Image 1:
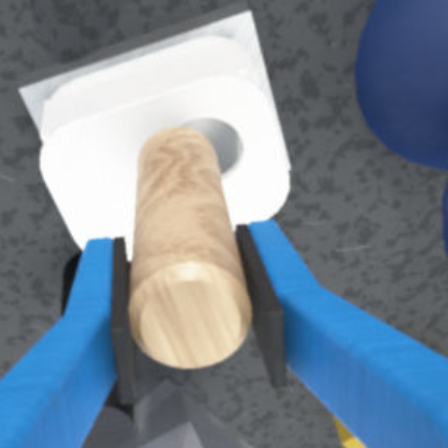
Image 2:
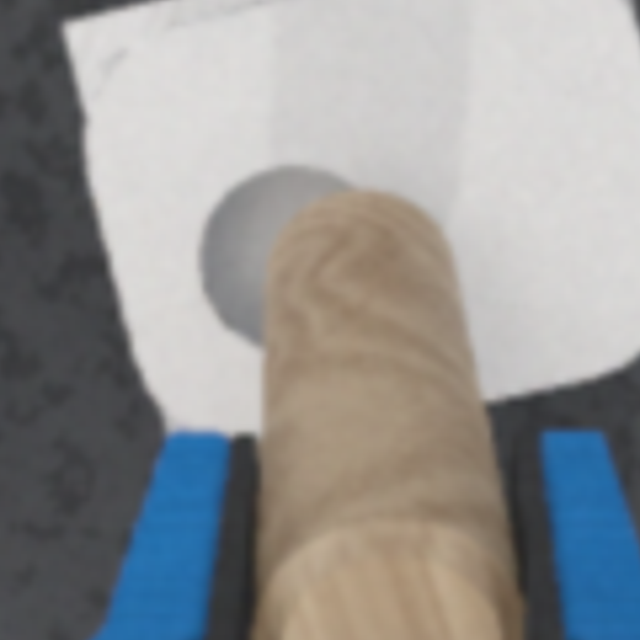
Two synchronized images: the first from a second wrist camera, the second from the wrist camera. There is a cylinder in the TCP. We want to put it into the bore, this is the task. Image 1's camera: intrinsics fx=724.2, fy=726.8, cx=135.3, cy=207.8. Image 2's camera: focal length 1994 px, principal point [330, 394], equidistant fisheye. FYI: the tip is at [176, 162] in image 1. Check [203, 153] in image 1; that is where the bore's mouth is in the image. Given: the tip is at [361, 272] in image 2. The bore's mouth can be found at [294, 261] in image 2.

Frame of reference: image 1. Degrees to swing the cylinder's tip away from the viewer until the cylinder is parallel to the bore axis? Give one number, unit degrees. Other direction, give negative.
-12
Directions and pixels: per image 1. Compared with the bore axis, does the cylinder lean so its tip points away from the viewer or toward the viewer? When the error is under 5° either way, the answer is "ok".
away
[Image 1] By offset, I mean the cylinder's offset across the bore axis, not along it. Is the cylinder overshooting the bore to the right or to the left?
left
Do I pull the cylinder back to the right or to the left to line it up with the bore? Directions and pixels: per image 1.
right
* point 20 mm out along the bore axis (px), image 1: [213, 198]
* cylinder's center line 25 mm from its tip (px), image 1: [180, 202]
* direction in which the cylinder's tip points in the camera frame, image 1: [0.02, -0.41, 0.91]
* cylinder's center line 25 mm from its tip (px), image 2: [369, 372]
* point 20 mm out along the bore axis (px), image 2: [285, 295]
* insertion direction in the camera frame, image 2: [0.02, -0.23, 0.97]
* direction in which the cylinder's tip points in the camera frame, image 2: [-0.02, -0.43, 0.90]
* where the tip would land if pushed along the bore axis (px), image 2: [361, 266]
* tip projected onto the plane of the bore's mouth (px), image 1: [175, 154]
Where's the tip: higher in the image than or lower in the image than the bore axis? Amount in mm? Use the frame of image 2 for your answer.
0.5 mm lower
